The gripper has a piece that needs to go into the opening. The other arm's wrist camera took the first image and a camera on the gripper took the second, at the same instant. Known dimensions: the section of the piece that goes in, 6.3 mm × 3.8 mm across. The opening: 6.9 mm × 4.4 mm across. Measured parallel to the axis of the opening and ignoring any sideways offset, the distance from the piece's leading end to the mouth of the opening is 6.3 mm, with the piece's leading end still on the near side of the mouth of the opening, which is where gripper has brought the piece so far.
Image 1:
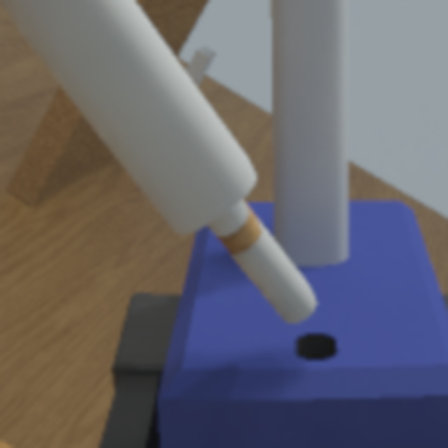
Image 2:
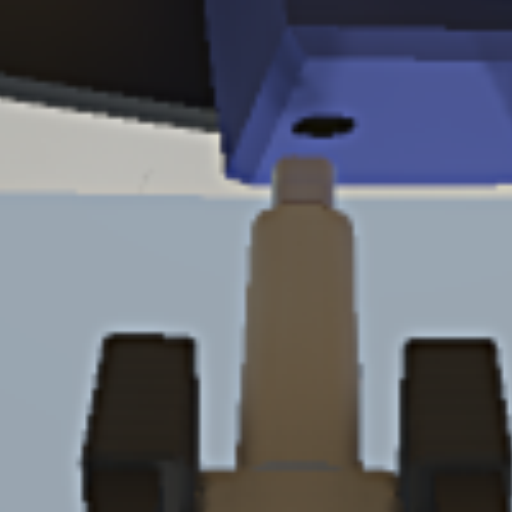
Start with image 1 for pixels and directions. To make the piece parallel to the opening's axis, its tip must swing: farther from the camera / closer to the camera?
closer
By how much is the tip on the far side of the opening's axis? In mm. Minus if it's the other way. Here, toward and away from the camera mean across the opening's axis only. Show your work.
Image 1: tip at (297, 303), opening at (316, 346)
Image 2: tip at (303, 170), opening at (323, 126)
Let g be the gap along the axis, d the offset away from image 1's camera, and s the offset to the right in image 1
s ≈ -1.8 mm
In image 1 it looks 4.2 mm out along the axis: 0.9 g + 0.43 d = 4.2
In image 2 it looks -2.7 mm across the axis (right is positive): 0.95 d - 0.33 s = -2.7
Solving: g = 6.3 mm, d = -3.5 mm
Answer: -3.5
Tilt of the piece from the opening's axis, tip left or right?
right
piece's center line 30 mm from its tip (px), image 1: (119, 71)
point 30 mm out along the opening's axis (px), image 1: (314, 60)
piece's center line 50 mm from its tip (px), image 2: (299, 469)
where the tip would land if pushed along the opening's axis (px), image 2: (296, 117)
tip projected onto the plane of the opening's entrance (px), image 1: (297, 361)
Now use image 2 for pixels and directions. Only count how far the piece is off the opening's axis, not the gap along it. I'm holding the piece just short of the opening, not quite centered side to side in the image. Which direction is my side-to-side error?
Leftward.
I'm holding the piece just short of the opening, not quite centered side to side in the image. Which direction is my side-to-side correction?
Rightward.
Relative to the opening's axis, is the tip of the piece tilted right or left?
right
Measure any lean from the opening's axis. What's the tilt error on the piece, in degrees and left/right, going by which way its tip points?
4° right
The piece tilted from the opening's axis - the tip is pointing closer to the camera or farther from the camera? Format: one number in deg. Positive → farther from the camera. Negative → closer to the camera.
34
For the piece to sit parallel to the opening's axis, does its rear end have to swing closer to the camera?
no
